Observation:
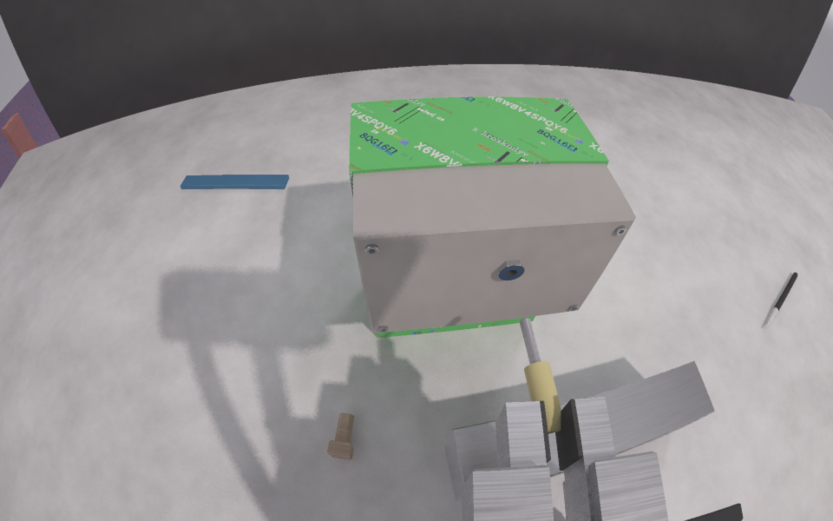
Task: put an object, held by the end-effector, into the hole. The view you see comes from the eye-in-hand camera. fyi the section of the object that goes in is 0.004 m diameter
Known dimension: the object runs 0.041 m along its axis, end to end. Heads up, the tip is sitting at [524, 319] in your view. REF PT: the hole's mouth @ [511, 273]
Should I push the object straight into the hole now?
Yes. It's lined up and straight, so guide it straight in.
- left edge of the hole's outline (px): [506, 274]
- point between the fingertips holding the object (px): [549, 410]
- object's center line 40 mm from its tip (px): [551, 429]
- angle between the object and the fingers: 10 degrees
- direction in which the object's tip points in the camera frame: [-0.11, -0.80, 0.59]
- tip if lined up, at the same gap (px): [524, 319]
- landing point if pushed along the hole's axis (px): [511, 273]
